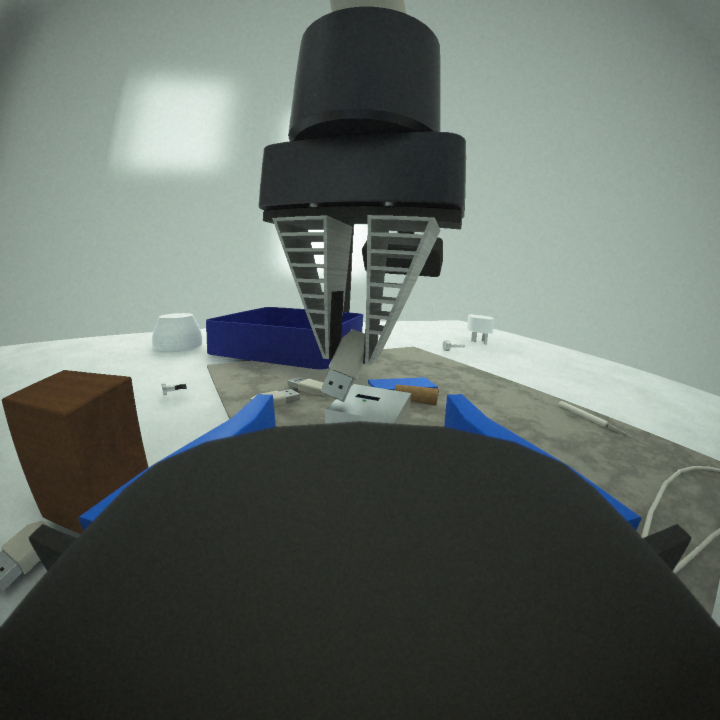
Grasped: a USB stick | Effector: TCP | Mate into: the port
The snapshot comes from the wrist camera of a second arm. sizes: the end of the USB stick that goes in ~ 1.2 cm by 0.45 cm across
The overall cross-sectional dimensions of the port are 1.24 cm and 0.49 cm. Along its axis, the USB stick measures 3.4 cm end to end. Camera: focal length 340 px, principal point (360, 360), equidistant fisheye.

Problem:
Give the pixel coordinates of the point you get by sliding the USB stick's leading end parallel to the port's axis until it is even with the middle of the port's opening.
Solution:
(331, 403)
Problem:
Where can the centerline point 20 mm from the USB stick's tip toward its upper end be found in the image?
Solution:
(349, 359)
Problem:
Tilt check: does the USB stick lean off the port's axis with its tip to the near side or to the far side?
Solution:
Near side
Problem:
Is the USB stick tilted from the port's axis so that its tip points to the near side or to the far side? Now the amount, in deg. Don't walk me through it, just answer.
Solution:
27 degrees to the near side
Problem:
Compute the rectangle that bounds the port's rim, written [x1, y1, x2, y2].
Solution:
[354, 393, 380, 401]
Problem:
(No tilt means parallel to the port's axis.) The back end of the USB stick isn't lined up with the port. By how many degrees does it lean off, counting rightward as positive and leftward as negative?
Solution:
+21°
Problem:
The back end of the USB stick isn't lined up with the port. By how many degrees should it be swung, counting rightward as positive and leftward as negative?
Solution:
-21°
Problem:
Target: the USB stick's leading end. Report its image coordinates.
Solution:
(331, 396)
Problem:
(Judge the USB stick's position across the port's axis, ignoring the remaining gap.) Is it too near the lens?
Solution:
Yes
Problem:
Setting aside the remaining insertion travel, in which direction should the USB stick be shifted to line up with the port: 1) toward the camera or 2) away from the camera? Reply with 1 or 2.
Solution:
2
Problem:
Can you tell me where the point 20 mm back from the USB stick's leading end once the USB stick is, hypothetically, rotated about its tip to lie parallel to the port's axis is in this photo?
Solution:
(333, 356)
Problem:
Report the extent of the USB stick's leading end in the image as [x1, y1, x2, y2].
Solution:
[319, 391, 344, 402]
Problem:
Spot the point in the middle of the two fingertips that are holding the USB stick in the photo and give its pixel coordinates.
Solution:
(351, 358)
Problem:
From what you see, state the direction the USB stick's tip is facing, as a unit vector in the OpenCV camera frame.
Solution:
[-0.40, 0.89, -0.21]
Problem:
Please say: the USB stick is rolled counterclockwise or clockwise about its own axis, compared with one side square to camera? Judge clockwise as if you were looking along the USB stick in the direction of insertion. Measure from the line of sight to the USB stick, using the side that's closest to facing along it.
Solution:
Clockwise
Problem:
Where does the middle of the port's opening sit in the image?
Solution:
(367, 397)
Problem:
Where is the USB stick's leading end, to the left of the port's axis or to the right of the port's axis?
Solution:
Left
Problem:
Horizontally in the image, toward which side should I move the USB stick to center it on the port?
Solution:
The right.
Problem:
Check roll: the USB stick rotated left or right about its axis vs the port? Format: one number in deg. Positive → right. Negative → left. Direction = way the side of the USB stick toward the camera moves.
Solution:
1
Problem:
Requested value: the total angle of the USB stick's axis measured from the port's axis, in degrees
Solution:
34
